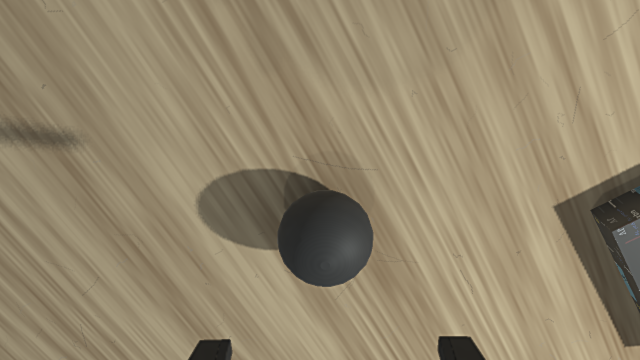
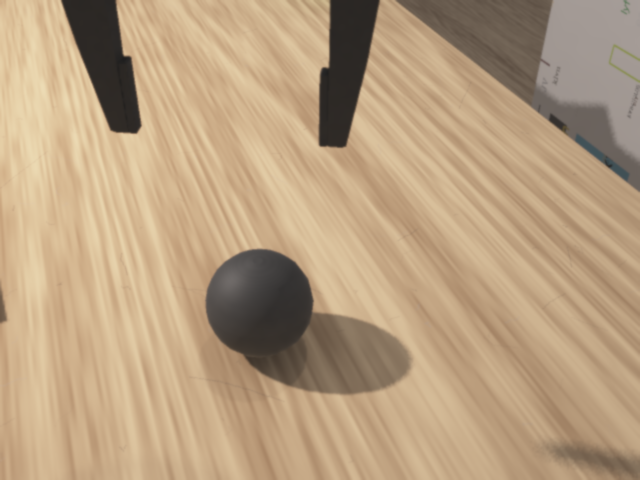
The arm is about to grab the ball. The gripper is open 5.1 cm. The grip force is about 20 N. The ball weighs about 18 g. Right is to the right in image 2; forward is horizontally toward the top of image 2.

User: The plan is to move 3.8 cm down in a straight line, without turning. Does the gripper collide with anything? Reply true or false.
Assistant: false
